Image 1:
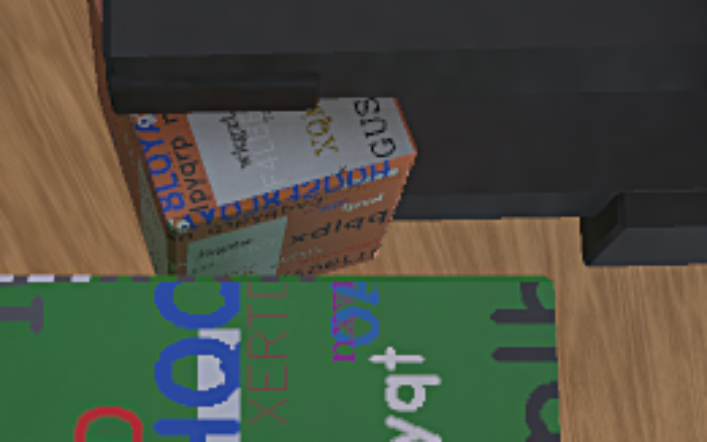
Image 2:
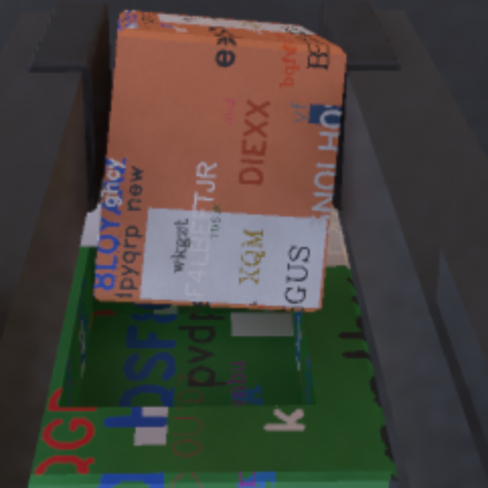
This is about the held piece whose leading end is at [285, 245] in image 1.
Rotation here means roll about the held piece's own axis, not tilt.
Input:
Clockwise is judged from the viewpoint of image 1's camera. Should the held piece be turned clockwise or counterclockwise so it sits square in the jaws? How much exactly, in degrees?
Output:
counterclockwise, 5 degrees
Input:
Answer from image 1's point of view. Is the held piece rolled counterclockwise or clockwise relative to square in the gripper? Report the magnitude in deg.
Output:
clockwise, 5 degrees
